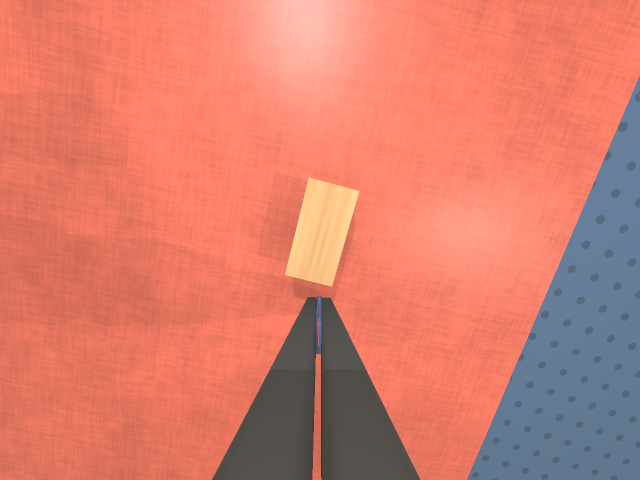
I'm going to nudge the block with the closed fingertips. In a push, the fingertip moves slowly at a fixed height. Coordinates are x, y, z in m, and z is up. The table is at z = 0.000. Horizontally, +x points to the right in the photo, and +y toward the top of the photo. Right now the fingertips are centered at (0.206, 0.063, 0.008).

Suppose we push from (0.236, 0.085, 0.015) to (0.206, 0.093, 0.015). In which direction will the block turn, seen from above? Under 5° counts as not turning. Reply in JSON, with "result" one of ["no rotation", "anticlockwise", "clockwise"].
{"result": "clockwise"}
